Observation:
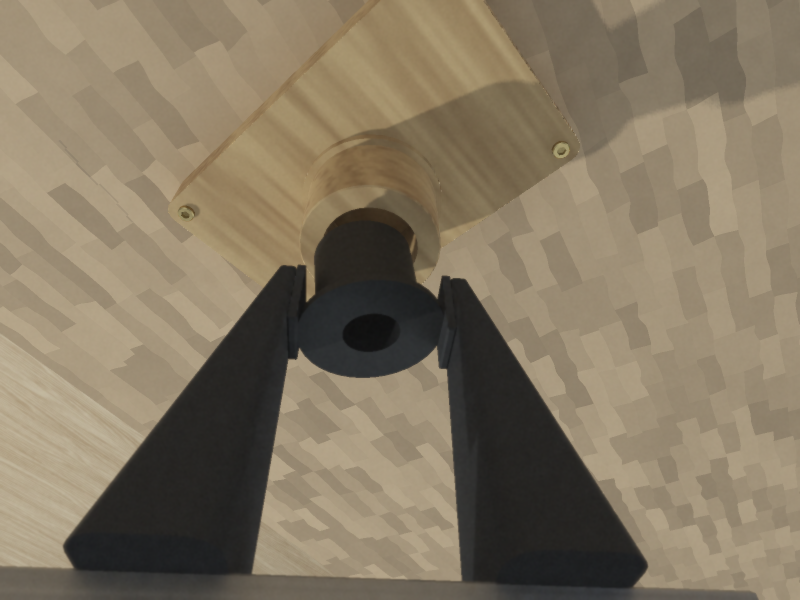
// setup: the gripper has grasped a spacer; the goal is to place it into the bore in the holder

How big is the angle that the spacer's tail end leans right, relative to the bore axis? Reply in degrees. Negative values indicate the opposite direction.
7
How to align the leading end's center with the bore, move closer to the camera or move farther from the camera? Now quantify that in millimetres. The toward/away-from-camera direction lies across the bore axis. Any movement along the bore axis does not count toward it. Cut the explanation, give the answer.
0 mm
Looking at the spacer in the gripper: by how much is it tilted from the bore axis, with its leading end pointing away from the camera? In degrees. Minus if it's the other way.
-5
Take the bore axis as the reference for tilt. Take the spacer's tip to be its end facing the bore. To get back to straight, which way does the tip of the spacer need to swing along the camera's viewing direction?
Away from the camera
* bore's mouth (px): [370, 248]
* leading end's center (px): [362, 258]
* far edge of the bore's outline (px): [367, 286]
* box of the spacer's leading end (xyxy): [314, 220, 410, 292]
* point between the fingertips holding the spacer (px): [372, 290]
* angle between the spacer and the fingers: 9°
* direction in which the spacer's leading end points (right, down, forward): [-0.12, -0.71, 0.69]
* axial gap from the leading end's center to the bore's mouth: 5 mm
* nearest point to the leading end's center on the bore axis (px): [369, 259]
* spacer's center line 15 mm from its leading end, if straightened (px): [360, 294]
